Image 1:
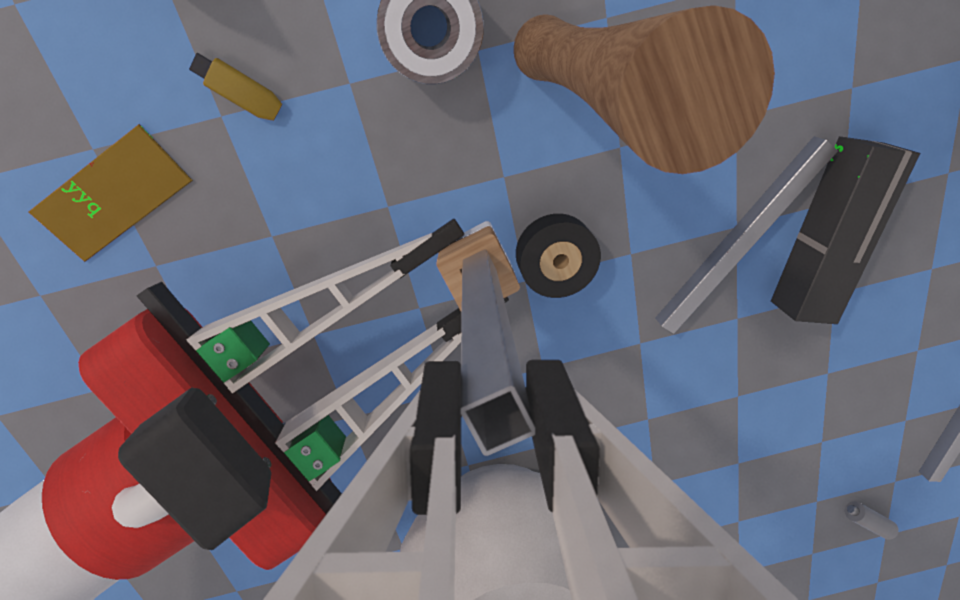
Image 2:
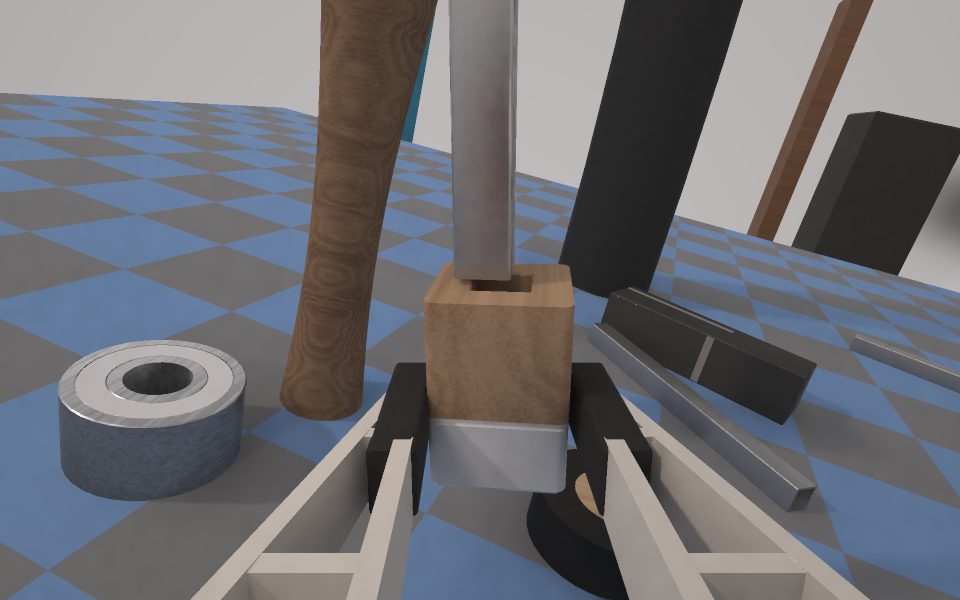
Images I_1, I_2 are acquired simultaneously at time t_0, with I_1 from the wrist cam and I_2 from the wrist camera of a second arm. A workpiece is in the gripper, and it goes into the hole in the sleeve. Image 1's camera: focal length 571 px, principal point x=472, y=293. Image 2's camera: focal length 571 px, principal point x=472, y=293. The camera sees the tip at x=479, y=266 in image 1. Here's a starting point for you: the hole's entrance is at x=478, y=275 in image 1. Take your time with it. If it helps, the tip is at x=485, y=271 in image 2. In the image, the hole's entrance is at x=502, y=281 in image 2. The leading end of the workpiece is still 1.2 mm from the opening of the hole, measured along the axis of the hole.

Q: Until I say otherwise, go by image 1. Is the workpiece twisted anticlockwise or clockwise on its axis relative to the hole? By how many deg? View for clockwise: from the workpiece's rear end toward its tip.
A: 1° clockwise

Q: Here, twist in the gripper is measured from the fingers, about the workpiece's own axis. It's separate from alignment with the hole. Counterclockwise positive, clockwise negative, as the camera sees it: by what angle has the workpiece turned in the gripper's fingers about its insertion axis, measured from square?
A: 25°

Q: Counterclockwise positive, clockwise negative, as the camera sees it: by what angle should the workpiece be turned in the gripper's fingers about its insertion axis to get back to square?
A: -25°

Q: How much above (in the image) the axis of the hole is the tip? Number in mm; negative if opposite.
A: 4.0

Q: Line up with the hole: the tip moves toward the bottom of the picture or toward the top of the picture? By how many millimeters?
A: 4.0 mm down

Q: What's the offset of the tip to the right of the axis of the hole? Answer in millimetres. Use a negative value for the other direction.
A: 0.4

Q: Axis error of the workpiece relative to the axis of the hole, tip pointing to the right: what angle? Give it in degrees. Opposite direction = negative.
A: 0
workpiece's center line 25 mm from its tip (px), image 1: x=481, y=282
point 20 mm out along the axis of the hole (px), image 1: x=479, y=289
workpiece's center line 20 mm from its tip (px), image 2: x=484, y=158
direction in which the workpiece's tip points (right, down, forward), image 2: [0.01, 0.95, 0.33]
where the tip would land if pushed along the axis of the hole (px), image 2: x=485, y=277
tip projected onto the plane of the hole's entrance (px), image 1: x=479, y=265
